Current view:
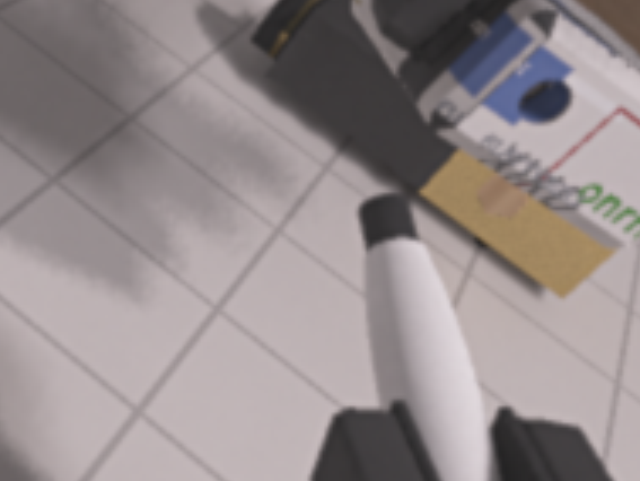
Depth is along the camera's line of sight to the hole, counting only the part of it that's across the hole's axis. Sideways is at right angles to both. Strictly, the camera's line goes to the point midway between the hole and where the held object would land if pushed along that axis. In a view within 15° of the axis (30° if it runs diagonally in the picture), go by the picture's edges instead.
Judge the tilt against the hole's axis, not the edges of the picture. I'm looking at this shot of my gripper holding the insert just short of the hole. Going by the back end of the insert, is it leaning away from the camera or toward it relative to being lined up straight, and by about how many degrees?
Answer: Away from the camera, 15°
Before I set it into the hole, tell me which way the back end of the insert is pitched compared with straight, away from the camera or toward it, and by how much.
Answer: Away from the camera by 15°
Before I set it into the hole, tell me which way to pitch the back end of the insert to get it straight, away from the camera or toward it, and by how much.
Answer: Toward the camera by 15°
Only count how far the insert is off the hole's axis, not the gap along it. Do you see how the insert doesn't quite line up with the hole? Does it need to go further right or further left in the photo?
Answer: It needs to go further right.
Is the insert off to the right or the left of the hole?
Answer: It's off to the left.
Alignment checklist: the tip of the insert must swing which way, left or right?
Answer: left
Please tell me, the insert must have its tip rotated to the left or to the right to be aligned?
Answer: To the left.
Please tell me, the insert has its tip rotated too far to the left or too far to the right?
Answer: Too far to the right.
